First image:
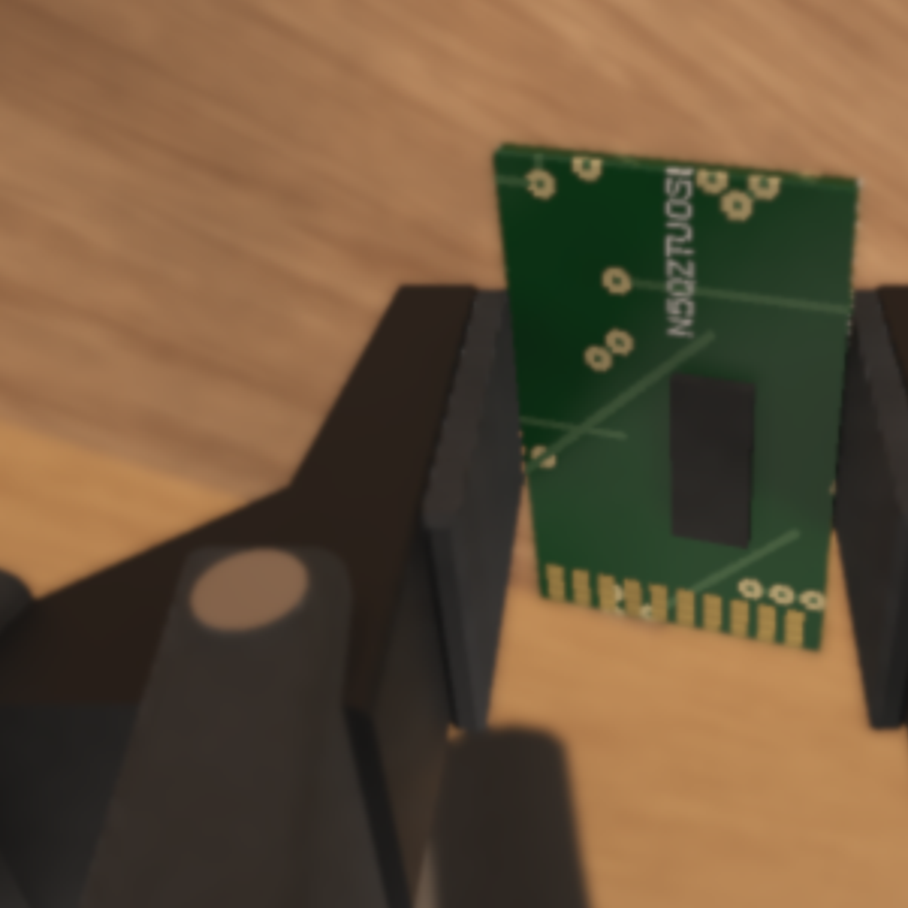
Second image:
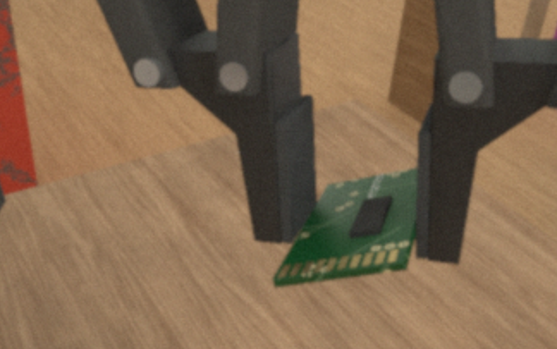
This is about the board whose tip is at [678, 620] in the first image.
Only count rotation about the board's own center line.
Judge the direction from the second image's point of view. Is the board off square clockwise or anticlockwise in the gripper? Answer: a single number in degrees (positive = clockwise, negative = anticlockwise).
-16
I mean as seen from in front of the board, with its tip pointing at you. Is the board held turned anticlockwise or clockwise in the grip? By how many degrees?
anticlockwise, 16°
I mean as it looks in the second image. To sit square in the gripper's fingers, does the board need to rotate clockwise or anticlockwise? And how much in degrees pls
clockwise, 16°
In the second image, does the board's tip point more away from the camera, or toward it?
toward
